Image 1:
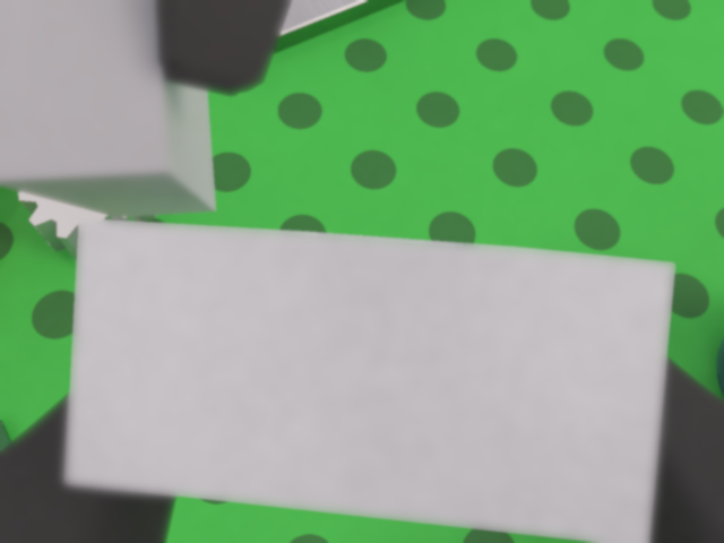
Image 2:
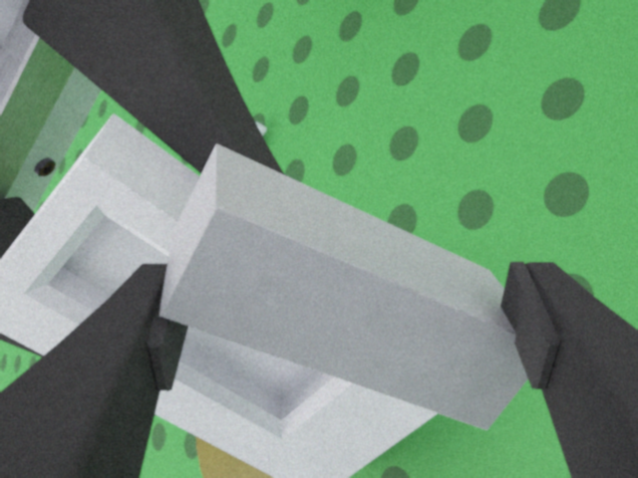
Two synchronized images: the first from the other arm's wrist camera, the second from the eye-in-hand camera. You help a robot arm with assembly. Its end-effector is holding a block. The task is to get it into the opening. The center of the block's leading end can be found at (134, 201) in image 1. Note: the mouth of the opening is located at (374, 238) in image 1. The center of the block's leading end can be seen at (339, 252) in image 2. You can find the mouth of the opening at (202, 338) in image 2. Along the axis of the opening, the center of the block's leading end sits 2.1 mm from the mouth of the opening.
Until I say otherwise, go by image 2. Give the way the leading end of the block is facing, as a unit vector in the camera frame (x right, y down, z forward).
[-0.15, -0.44, 0.88]

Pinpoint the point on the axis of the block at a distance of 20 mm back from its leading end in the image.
(370, 334)

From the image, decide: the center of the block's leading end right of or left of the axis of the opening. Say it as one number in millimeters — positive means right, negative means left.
19.9

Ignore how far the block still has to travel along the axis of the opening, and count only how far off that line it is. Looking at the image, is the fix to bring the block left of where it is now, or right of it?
The fix is to bring it left.

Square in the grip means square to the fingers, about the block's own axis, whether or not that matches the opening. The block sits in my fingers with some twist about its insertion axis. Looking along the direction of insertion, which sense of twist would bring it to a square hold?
Counterclockwise

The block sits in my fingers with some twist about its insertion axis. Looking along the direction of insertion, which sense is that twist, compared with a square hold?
Clockwise

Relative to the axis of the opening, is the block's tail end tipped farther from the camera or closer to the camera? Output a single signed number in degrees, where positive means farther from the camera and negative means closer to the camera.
-6

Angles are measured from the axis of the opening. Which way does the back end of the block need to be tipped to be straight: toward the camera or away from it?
The back end needs to be tipped away from the camera.

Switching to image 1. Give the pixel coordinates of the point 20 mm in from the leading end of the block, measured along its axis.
(120, 19)

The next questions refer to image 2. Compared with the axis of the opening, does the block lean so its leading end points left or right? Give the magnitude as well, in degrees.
left, 6°

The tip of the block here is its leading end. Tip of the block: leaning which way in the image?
Left

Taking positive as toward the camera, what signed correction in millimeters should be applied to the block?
-19.1 mm

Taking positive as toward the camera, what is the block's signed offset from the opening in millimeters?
+19.1 mm

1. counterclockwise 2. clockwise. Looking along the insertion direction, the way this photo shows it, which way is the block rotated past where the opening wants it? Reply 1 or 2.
1

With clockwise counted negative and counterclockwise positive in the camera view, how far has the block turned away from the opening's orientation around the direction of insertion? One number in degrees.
+13°

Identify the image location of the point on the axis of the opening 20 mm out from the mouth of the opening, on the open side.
(183, 439)

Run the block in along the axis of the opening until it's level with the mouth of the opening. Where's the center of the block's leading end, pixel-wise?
(338, 244)

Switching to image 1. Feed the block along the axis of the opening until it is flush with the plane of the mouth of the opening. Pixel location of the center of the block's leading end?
(133, 220)

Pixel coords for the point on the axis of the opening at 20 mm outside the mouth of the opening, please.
(388, 38)
